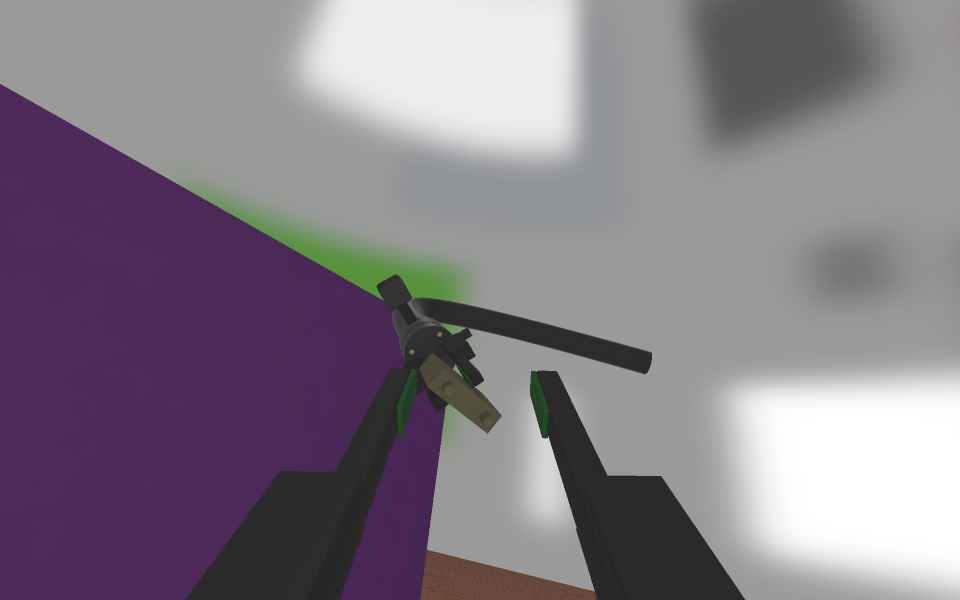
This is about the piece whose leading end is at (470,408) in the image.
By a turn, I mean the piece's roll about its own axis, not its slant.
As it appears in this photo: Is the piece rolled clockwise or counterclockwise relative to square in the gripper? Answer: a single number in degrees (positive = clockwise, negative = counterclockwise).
-18
